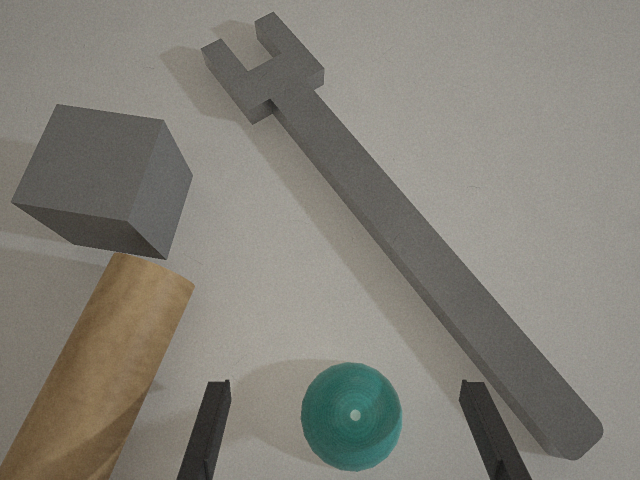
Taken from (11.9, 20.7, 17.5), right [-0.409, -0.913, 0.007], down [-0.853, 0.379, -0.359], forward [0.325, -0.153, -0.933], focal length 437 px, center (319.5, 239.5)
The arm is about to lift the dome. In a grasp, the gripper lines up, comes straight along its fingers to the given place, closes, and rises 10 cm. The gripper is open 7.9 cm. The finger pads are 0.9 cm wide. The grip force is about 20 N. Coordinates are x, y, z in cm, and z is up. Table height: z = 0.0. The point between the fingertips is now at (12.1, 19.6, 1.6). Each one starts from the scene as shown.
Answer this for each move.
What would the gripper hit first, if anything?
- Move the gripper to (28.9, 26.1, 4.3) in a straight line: The rod
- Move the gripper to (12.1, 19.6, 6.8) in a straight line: Nothing
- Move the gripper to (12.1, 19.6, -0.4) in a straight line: The table
